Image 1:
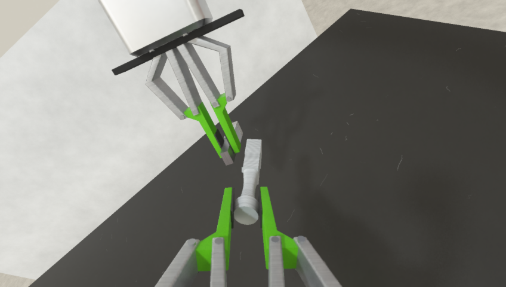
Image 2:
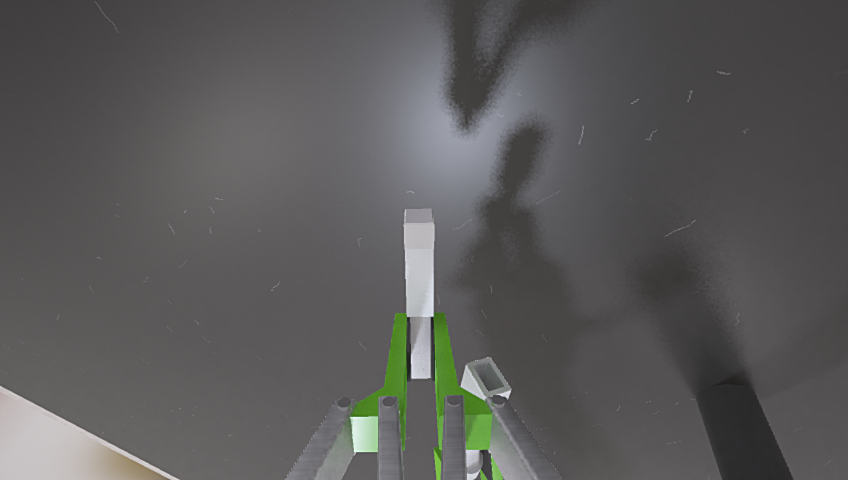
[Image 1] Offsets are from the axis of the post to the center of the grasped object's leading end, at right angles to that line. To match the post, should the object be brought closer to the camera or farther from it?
Farther

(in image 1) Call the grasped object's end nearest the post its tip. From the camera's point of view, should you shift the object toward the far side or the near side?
The far side

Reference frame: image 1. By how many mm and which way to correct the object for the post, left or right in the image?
25 mm left

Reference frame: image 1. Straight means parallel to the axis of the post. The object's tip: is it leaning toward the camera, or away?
toward

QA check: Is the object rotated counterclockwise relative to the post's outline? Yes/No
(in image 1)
No
